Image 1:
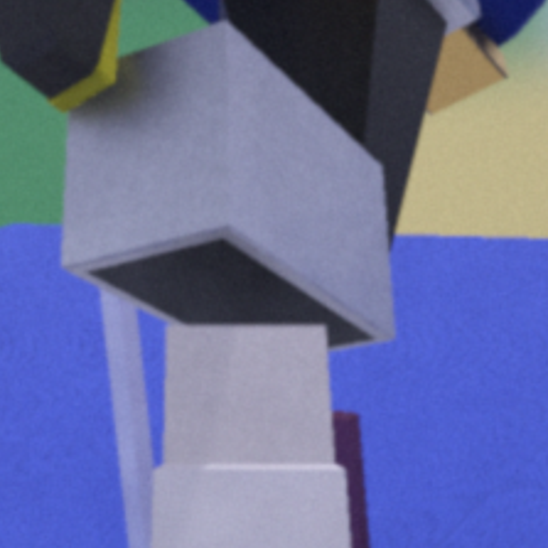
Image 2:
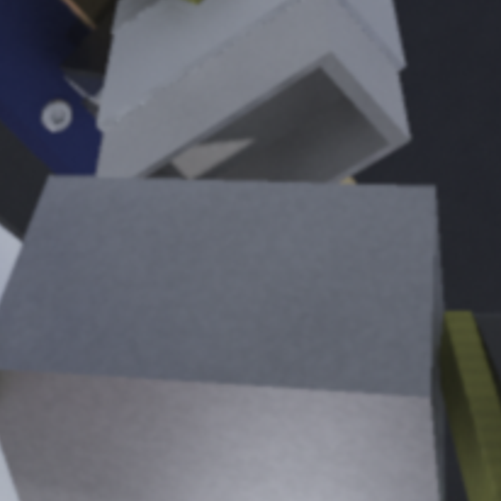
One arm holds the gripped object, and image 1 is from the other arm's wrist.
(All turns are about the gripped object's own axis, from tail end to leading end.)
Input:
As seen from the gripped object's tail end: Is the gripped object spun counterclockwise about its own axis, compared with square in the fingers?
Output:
Yes
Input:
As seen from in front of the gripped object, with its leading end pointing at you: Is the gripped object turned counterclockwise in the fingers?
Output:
No
